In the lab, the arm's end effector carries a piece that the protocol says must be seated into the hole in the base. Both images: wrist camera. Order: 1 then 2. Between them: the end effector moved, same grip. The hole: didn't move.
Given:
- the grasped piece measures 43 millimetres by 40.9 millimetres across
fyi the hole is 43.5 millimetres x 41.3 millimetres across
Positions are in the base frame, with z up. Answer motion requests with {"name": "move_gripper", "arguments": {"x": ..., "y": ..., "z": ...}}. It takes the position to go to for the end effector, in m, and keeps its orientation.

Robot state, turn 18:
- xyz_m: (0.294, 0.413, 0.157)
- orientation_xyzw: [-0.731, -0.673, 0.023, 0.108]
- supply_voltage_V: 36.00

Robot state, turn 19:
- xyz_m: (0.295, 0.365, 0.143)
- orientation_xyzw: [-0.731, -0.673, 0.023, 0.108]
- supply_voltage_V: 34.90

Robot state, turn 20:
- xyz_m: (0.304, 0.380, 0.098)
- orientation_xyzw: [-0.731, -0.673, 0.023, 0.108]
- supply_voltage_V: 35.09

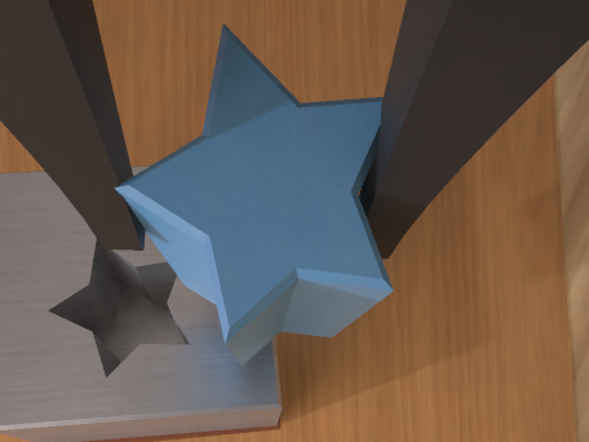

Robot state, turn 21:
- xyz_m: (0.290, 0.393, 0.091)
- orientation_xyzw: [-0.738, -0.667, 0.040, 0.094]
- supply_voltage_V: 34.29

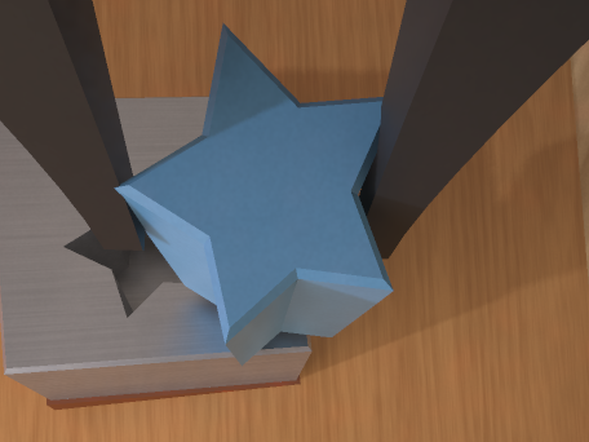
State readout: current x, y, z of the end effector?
(0.290, 0.393, 0.091)
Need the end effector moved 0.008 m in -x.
{"name": "move_gripper", "arguments": {"x": 0.282, "y": 0.393, "z": 0.091}}
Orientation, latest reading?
[-0.738, -0.667, 0.040, 0.094]
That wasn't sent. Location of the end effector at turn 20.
(0.304, 0.380, 0.098)
